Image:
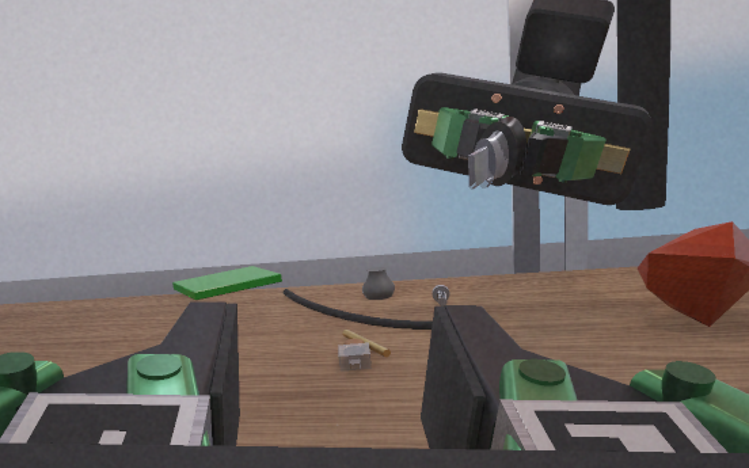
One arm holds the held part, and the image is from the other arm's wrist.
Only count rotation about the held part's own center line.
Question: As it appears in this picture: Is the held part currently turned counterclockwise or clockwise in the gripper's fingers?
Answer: Counterclockwise
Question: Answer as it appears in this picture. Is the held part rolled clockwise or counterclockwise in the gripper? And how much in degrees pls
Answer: Counterclockwise, 16°
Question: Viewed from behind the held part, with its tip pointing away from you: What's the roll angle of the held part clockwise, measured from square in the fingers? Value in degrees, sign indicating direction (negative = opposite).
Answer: 16
